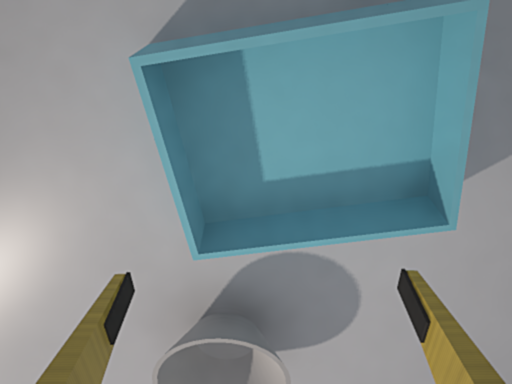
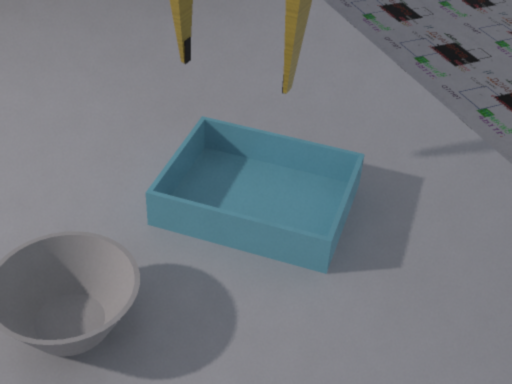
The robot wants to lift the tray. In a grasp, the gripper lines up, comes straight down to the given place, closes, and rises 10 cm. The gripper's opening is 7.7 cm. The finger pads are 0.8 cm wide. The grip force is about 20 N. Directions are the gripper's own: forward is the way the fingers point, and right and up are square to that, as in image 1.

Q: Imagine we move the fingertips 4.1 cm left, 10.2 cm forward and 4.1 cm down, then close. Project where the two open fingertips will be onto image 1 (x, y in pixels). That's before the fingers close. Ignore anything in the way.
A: [127, 207] and [259, 205]

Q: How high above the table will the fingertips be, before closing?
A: 1.0 cm

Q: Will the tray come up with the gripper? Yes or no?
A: Yes

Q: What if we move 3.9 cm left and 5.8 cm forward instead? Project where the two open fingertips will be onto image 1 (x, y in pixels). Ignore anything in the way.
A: [82, 184] and [262, 181]

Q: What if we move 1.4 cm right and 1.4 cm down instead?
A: [185, 313] and [435, 310]

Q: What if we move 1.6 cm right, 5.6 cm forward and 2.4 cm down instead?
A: [213, 230] and [384, 228]

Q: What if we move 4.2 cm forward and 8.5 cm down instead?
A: [189, 344] and [342, 343]

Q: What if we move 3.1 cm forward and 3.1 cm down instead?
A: [170, 281] and [360, 279]

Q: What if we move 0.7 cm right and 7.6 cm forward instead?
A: [196, 164] and [362, 161]

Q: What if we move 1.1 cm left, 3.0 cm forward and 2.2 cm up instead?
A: [114, 168] and [347, 164]
